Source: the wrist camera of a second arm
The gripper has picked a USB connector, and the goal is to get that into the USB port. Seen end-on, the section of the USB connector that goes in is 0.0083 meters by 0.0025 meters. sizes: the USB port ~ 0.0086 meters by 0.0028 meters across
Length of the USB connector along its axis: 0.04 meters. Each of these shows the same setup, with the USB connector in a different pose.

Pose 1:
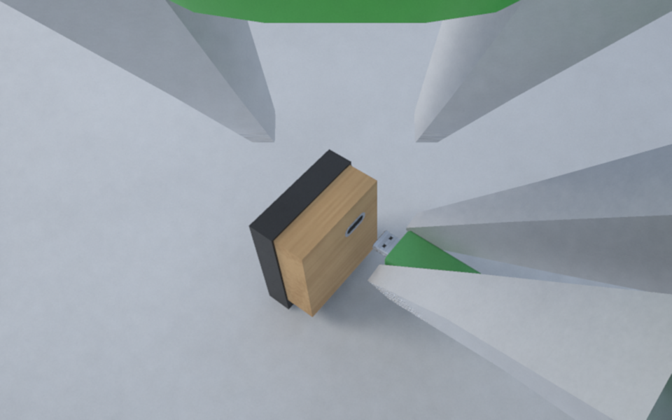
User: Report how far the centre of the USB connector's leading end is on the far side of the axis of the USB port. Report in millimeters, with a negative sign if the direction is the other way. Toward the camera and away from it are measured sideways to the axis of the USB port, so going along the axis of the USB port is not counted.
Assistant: +2.8

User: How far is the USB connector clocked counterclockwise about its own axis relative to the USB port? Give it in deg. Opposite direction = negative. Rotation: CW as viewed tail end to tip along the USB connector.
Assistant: +0.9

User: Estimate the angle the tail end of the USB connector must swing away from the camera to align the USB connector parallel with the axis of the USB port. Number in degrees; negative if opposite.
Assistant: -0.7

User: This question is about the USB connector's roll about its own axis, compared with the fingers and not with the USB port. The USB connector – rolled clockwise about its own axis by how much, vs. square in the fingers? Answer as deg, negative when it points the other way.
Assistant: +12.7
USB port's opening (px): (355, 224)
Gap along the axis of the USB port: 8.8 mm

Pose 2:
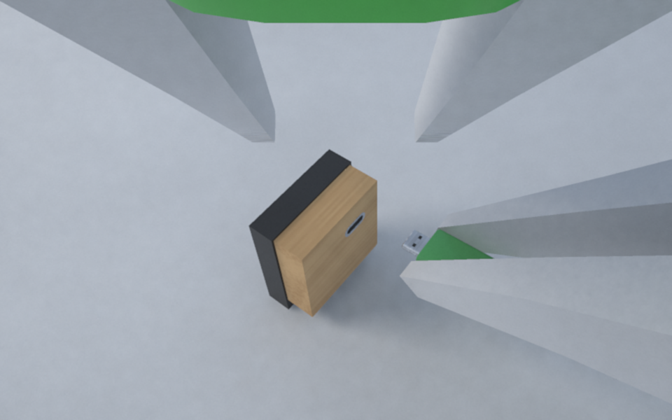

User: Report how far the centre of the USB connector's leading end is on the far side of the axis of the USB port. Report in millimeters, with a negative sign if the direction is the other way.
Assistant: +4.8

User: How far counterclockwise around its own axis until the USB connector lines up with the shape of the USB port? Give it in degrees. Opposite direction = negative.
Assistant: +0.8

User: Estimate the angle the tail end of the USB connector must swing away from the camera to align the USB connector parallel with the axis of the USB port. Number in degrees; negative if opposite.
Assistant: -0.9

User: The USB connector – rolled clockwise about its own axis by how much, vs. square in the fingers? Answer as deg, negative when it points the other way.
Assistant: +5.8
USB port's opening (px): (355, 224)
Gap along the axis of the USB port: 16.6 mm

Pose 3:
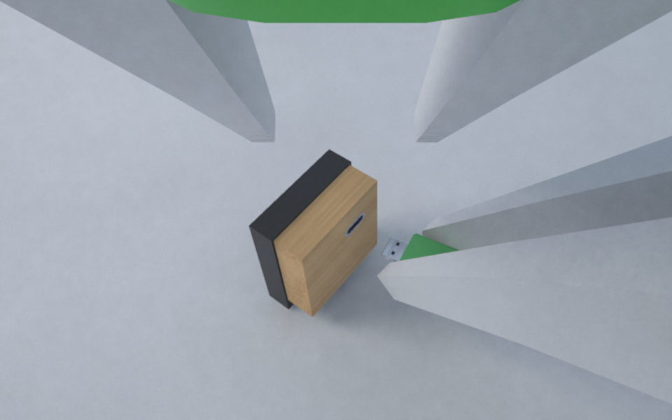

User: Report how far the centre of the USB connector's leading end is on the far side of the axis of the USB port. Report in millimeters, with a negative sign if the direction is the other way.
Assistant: +4.3

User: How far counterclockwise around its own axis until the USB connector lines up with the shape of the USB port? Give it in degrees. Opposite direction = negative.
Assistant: -4.8

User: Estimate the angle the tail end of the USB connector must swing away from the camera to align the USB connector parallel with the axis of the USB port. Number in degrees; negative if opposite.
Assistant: -3.4

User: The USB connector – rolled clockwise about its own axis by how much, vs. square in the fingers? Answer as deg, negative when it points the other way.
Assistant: -5.1
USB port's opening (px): (355, 224)
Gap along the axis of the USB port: 11.8 mm

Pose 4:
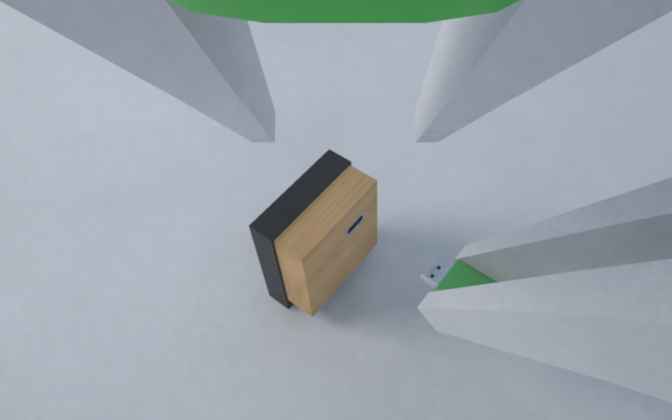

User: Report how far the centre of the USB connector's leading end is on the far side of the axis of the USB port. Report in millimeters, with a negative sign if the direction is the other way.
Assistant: 0.0

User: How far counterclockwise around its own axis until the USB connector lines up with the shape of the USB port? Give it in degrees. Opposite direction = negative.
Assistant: 0.0

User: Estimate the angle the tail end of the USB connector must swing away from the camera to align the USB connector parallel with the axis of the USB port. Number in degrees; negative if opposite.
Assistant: 0.0

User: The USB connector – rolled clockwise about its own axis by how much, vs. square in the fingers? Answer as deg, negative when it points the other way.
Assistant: 0.0
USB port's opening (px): (355, 224)
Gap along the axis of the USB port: 28.0 mm

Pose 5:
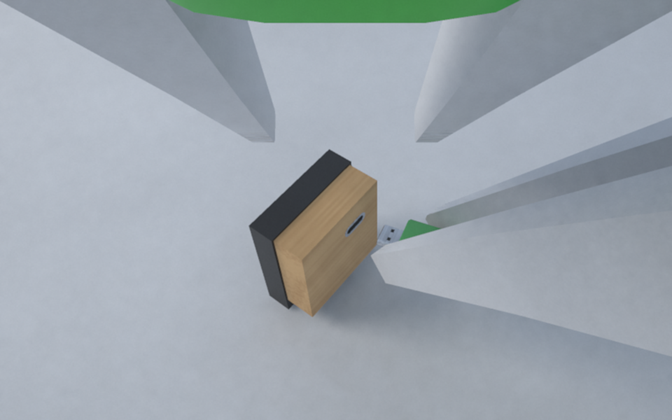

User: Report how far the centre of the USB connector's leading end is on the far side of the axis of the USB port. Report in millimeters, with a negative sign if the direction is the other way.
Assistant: -3.3

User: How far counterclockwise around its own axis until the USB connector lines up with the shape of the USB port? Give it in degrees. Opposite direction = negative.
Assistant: +7.2

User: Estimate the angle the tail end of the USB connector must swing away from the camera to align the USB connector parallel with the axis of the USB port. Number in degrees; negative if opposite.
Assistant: -8.6

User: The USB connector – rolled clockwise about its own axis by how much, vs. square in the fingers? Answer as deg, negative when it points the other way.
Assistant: -0.5
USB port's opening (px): (355, 224)
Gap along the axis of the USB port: 10.5 mm

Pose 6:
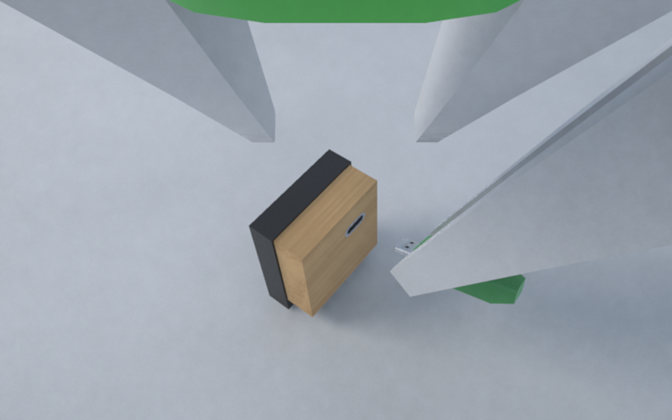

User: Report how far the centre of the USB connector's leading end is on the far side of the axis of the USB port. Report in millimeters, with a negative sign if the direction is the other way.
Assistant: +1.0

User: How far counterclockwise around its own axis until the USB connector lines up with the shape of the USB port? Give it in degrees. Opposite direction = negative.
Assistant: +28.5

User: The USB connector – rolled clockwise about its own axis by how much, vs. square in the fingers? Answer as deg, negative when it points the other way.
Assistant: +17.5
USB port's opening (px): (355, 224)
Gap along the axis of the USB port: 16.3 mm

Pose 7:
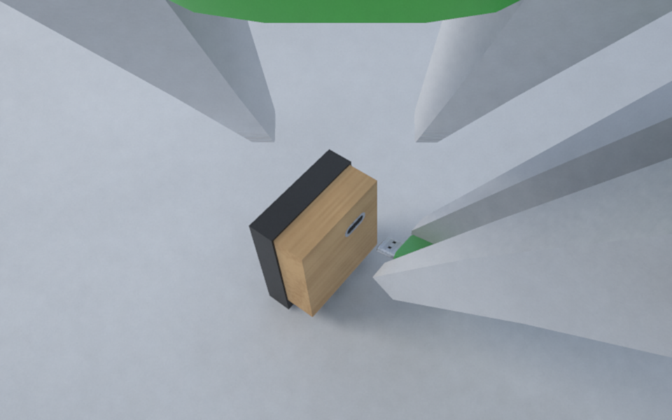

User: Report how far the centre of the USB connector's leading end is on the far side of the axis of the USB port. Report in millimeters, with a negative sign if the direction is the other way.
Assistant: +1.7

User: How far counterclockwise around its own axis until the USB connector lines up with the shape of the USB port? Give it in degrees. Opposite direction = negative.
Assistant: +23.9

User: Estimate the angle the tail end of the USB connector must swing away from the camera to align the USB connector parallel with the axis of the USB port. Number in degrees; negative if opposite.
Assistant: -3.0

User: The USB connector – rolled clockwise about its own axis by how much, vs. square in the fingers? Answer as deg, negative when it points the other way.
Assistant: +24.9
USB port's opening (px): (355, 224)
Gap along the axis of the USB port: 10.9 mm
